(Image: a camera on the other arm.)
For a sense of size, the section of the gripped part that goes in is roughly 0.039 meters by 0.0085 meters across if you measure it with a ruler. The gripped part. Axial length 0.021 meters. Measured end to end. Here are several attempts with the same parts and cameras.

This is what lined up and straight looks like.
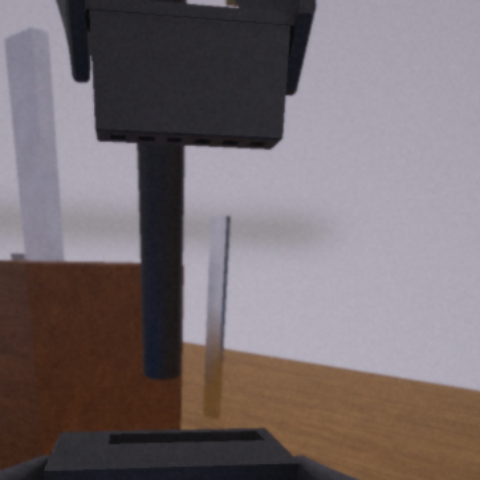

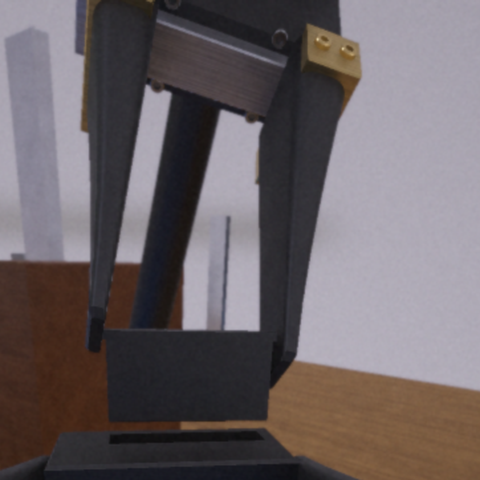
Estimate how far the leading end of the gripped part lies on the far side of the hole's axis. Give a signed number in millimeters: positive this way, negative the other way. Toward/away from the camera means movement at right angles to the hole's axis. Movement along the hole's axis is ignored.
-2.3
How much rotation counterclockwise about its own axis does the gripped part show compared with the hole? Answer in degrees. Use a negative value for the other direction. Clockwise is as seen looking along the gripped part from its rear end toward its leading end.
0
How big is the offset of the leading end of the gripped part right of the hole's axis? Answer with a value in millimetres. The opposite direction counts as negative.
0.2
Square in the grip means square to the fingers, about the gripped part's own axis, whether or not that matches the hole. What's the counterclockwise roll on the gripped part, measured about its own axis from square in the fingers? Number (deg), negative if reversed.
-1
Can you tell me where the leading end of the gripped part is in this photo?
[187, 418]
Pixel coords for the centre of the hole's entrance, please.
[186, 437]

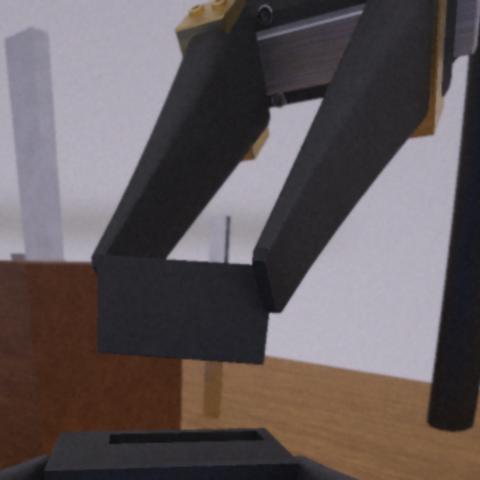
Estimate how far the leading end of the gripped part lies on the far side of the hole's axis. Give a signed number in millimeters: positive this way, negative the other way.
-2.2
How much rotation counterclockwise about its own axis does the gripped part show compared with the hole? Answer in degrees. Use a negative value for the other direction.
-12
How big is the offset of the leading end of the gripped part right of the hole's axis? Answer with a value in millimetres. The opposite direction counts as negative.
-1.3
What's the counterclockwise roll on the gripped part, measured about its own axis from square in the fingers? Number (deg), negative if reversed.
25
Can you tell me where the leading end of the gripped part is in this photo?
[181, 356]
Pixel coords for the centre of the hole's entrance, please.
[186, 437]

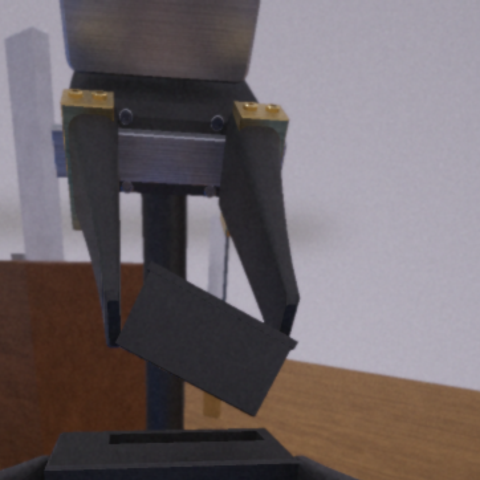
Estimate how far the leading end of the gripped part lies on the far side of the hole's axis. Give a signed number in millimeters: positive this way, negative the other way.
3.2
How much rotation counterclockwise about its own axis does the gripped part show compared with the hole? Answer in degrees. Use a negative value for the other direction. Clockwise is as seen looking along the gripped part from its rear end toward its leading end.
-9
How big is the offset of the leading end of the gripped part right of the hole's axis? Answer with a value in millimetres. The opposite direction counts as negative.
-0.3
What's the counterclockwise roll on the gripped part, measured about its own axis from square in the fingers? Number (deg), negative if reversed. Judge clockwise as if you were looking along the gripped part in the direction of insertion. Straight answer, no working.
-7
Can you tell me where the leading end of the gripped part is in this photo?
[185, 381]
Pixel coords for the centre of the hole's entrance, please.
[186, 437]

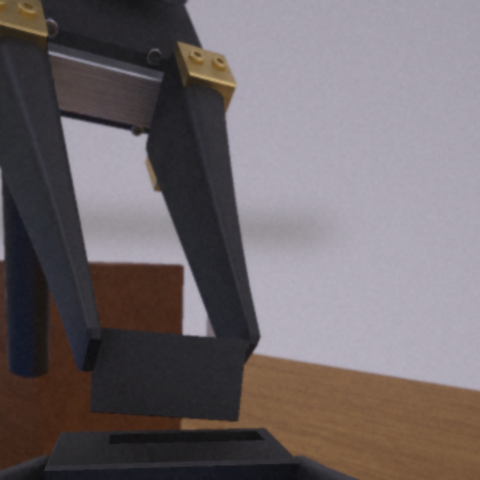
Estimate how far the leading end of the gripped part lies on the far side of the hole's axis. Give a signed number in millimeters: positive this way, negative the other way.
7.4
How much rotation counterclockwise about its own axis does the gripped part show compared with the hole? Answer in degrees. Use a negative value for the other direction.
-2
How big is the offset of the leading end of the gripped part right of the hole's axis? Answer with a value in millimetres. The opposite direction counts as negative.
-5.7
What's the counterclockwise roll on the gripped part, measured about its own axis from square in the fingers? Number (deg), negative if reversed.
-18
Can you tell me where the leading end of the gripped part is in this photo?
[164, 415]
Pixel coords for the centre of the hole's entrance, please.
[186, 437]
